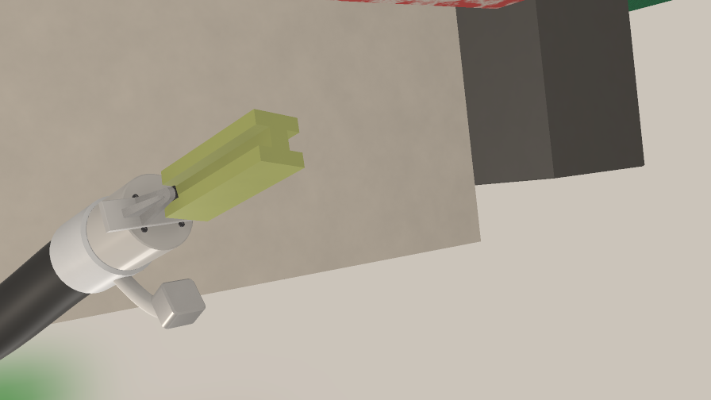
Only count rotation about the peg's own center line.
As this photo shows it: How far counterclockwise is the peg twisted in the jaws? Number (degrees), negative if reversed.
-11
